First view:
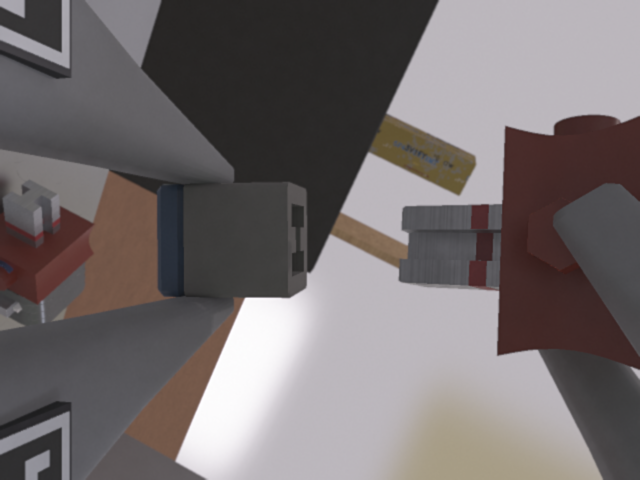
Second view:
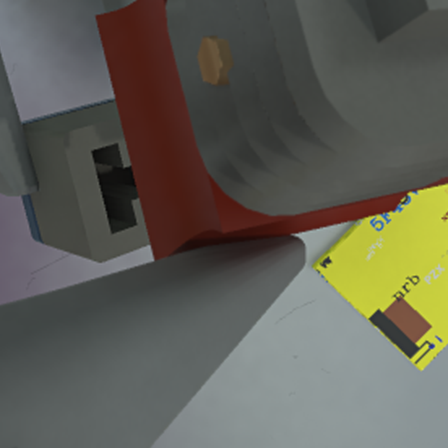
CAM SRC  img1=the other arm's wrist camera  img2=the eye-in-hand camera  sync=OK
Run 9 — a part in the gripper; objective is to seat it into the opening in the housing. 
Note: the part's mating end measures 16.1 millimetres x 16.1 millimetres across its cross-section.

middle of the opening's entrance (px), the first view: (298,239)
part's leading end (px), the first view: (412,248)
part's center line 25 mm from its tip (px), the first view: (531,250)
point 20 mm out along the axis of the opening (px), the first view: (382,239)
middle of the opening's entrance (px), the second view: (141,179)
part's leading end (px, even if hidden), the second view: (196,159)
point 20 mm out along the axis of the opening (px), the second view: (194,189)
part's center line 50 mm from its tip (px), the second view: (348,58)
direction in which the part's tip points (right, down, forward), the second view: [-0.60, 0.30, 0.74]
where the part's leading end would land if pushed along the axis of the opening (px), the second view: (124,149)
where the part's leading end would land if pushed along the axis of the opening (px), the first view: (293,248)
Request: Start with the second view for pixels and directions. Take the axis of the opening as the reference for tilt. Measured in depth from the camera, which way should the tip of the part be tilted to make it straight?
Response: Toward the camera
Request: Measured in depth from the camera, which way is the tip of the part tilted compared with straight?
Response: Away from the camera
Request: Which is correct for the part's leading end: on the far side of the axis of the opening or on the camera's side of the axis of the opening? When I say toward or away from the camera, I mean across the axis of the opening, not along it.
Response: camera's side
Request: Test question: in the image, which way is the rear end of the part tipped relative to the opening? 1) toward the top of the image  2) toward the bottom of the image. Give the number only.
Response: 1
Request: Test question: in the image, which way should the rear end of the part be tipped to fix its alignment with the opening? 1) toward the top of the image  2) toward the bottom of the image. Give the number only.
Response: 2
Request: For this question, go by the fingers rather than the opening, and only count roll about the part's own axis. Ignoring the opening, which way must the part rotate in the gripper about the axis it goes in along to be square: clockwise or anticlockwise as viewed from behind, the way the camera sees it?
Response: clockwise
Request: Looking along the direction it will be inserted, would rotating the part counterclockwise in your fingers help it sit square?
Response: No
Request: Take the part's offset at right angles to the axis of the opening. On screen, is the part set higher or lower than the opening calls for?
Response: higher
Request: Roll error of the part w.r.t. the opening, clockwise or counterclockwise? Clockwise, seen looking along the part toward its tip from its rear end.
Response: clockwise
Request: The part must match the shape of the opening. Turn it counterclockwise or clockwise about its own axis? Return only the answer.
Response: counterclockwise
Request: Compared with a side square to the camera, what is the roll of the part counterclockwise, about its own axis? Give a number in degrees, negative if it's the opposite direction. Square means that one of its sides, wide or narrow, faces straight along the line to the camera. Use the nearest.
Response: -23
